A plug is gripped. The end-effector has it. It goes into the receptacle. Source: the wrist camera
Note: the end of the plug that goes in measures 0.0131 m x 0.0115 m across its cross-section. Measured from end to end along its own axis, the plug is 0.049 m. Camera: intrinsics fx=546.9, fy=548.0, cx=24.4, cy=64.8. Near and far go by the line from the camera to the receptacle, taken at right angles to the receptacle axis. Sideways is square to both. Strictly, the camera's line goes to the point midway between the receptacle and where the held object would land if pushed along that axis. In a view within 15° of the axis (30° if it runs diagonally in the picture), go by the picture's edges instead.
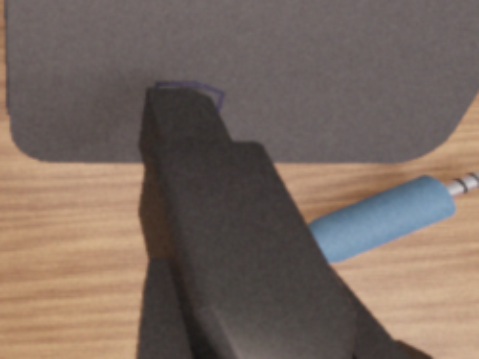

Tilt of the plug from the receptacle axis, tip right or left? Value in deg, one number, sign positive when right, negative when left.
-1
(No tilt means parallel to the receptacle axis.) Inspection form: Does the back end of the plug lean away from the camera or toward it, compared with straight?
The back end leans 3° toward the camera.
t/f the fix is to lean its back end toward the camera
false
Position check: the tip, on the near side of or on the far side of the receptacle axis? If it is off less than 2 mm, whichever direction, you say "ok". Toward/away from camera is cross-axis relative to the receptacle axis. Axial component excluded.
near side
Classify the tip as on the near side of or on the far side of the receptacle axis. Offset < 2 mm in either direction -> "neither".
near side
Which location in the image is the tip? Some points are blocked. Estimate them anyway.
(174, 117)
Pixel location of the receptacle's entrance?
(184, 113)
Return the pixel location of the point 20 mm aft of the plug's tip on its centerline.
(204, 199)
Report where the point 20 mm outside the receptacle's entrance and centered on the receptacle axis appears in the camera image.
(212, 190)
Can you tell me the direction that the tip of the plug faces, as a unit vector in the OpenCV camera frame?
[0.00, -0.53, 0.85]
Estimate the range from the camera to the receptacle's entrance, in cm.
11.3 cm
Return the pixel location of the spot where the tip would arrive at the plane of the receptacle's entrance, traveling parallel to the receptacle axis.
(164, 88)
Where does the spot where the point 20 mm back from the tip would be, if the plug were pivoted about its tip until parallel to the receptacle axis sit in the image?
(204, 205)
